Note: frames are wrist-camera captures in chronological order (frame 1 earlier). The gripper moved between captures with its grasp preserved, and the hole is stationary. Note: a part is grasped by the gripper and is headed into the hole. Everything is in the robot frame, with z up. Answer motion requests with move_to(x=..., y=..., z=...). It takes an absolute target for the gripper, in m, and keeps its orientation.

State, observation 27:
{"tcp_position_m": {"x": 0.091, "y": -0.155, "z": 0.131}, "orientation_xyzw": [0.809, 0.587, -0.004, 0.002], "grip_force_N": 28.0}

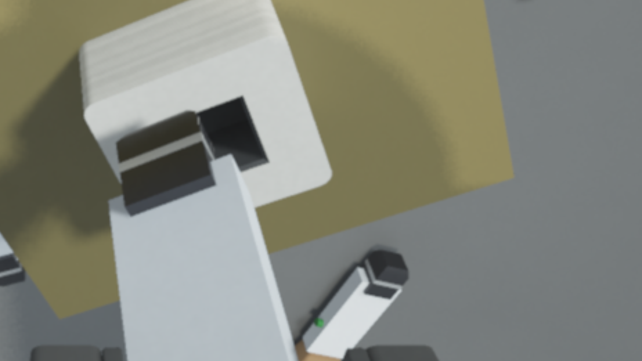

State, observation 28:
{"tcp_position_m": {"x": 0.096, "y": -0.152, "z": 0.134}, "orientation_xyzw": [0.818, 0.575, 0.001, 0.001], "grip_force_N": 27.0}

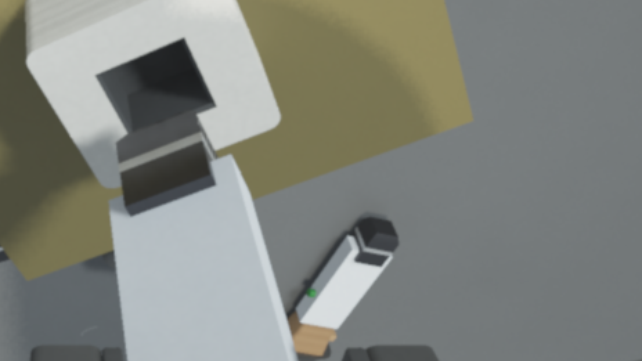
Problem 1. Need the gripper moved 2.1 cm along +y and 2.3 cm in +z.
move_to(x=0.096, y=-0.131, z=0.157)
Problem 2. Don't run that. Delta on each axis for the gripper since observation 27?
{"x": 0.005, "y": 0.003, "z": 0.003}
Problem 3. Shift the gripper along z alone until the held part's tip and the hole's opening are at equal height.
move_to(x=0.096, y=-0.152, z=0.126)
